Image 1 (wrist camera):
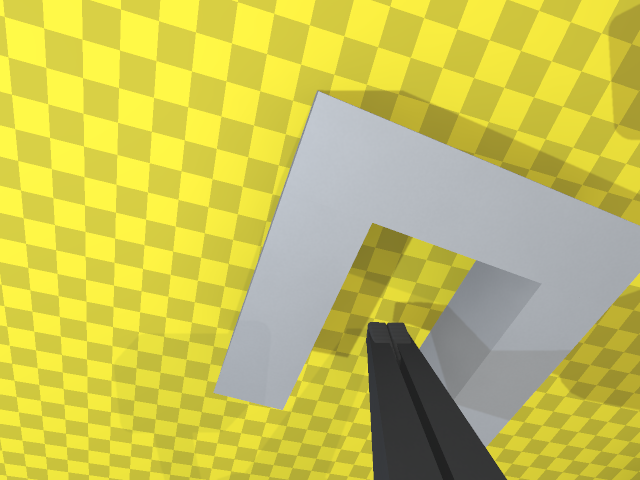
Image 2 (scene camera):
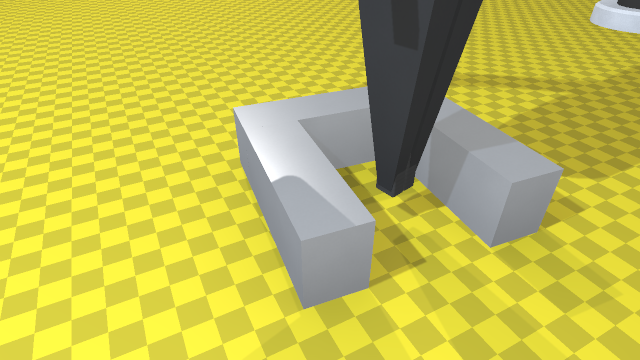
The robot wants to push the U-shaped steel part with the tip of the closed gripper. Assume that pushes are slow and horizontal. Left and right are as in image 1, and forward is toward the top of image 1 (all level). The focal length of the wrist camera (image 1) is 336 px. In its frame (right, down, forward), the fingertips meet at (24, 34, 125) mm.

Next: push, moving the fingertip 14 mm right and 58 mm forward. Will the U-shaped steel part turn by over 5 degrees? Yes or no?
No
